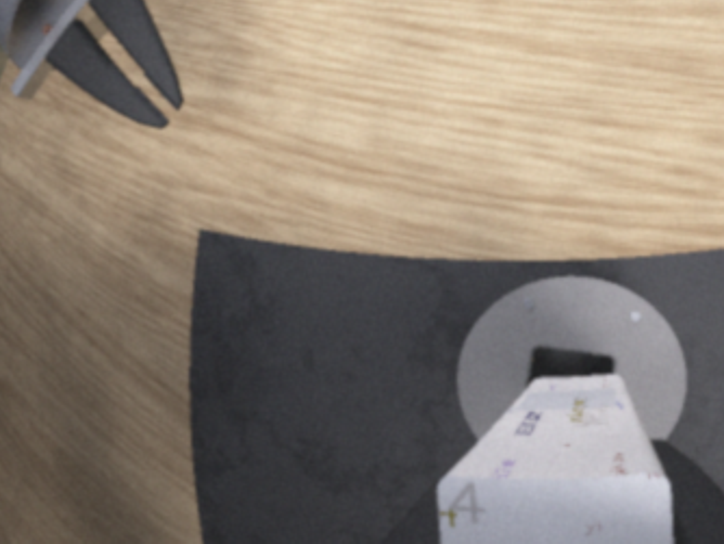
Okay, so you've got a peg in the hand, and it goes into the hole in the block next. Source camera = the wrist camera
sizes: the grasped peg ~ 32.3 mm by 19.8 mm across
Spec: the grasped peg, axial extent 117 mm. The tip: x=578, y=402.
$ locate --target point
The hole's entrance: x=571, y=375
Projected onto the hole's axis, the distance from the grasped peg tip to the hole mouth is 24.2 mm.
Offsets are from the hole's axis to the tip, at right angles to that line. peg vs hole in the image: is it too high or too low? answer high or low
low
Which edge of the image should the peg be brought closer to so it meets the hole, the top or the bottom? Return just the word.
top
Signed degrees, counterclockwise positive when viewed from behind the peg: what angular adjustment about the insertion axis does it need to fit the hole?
-10.9
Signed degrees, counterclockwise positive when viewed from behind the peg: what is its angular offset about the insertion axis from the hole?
+10.9
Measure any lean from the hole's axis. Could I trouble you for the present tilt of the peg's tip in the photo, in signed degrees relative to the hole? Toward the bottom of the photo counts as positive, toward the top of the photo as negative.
+2.2°
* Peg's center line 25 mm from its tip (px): x=576, y=416
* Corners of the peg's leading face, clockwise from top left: x=531, y=378, x=622, y=374, x=626, y=424, x=534, y=428
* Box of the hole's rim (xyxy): [526, 346, 615, 403]
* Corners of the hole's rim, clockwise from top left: x=533, y=346, x=615, y=356, x=609, y=403, x=526, y=392
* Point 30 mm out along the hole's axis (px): x=568, y=389
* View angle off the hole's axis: 9.9 degrees
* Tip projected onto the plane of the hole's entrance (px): x=579, y=390
